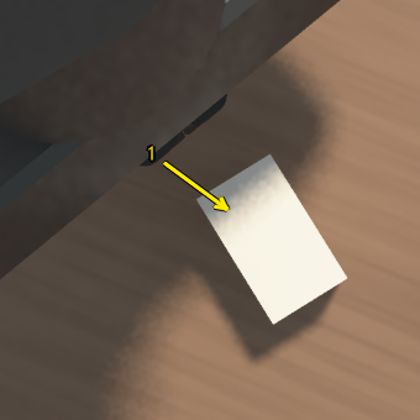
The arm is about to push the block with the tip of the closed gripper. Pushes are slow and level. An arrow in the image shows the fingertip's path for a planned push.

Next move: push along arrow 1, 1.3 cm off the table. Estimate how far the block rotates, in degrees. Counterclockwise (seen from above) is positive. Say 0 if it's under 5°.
0
